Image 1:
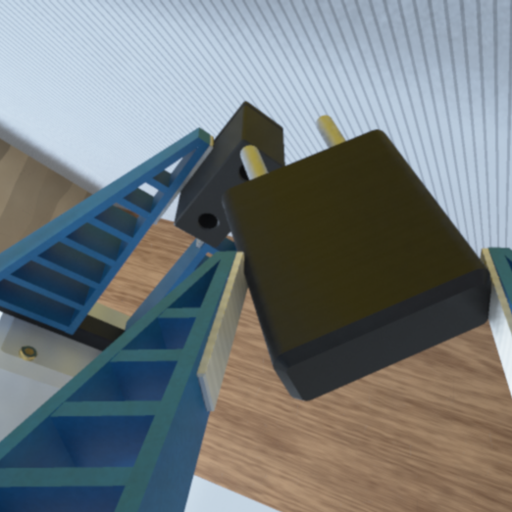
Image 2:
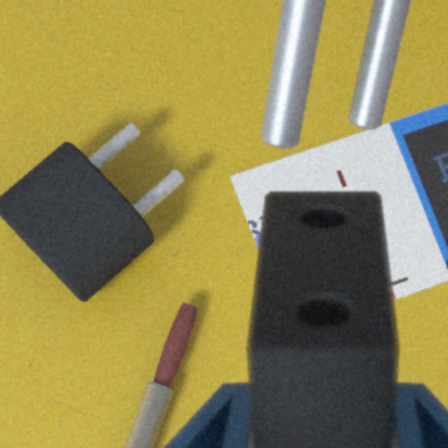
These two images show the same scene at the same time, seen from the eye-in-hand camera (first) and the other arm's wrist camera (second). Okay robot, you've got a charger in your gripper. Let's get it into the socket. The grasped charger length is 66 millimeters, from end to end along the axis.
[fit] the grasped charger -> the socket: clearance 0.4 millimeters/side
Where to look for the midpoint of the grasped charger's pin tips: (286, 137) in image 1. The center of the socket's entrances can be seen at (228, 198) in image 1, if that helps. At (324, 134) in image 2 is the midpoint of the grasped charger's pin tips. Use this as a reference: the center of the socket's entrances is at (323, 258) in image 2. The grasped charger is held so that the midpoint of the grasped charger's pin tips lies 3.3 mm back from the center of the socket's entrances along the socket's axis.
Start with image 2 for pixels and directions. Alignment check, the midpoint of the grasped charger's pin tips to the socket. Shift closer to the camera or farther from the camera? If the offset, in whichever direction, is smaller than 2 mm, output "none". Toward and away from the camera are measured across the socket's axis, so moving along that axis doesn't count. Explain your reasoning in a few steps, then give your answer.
Image 2: tip at (324, 134), socket at (323, 258)
Image 1: tip at (286, 137), socket at (228, 198)
Let g be the gap along the axis, d the offset away from image 2's camera, and s the offset to the right in image 2
s ≈ 0.1 mm
In image 2 it looks 14.7 mm out along the axis: 0.88 g + 0.48 d = 14.7
In image 1 it looks -15.8 mm out along the axis: 0.55 g - 0.73 d + 0.42 s = -15.8
Solving: g = 3.4 mm, d = 24.3 mm
Final answer: closer
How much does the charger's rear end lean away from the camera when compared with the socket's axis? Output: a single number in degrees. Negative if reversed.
6
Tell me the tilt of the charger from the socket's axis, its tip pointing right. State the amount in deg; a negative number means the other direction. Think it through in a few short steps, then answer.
Tip at (324, 134)
10 mm back along its center line: (342, 45)
If it were straight, that would be at (324, 46)
The difference has a component of 18.1 px right
At about 8.84 px/mm, that's 18.1 / 8.84 = 2.0 mm
Its rear end leans asin(2.0 / 10) = 12° that way, so its tip points left
Final answer: -12
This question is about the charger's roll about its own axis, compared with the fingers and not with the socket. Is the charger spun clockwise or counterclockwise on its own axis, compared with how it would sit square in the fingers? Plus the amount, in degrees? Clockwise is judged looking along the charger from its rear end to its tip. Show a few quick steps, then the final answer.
Across its tip, its midline runs from (310, 128) to (338, 139)
Square in the fingers, that would run from (312, 128) to (336, 140)
So it's rolled about 12° counterclockwise
Final answer: 12° counterclockwise
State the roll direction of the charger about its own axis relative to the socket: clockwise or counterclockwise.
clockwise
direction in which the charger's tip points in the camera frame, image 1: [-0.34, -0.68, 0.65]
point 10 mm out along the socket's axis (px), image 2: (323, 162)
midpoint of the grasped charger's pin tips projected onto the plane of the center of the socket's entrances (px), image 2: (324, 161)
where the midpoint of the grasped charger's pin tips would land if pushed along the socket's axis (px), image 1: (286, 131)
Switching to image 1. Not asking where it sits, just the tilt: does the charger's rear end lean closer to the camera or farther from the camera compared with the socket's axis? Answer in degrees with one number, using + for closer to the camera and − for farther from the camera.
-2
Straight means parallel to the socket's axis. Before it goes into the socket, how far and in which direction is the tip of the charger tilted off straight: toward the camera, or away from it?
2° toward the camera
